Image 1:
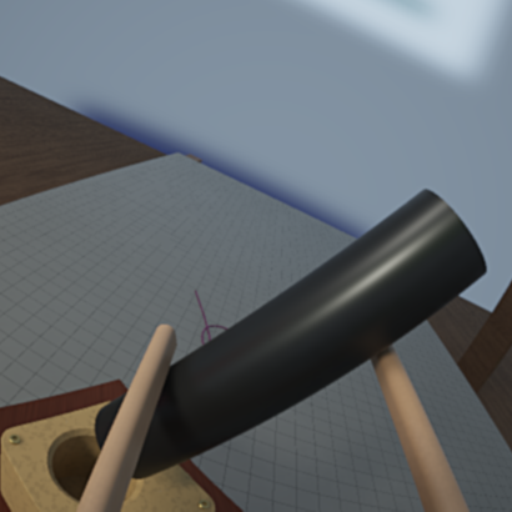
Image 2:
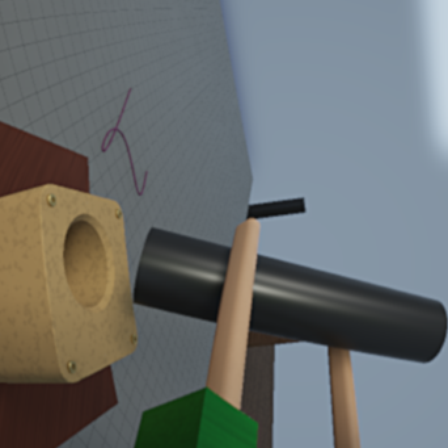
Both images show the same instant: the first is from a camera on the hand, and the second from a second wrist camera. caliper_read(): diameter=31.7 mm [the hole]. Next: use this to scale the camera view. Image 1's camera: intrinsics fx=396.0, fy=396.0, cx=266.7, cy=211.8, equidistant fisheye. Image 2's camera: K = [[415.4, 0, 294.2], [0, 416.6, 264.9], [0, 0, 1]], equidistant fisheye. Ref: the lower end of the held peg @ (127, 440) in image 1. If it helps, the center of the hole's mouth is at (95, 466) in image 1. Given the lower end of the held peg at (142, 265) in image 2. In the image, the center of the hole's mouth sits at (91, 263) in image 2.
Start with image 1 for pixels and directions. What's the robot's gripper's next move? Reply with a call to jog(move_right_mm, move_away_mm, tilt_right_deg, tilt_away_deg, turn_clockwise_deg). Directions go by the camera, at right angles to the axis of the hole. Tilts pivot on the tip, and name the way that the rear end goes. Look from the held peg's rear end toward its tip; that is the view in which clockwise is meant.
jog(-7.0, -4.0, -28, -1, 0)
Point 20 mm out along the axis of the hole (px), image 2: (139, 255)
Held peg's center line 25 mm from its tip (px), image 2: (208, 281)
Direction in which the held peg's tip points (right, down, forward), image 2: [-0.94, -0.24, -0.25]
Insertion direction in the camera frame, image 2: [-0.99, 0.12, 0.06]
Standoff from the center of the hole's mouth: 17.5 mm
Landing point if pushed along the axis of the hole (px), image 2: (102, 270)
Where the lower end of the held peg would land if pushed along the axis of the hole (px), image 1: (117, 466)
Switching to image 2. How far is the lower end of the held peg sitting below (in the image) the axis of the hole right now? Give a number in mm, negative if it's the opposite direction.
3.4
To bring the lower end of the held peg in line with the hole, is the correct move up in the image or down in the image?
Up
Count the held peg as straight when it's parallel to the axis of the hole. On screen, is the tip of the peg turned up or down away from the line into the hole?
up
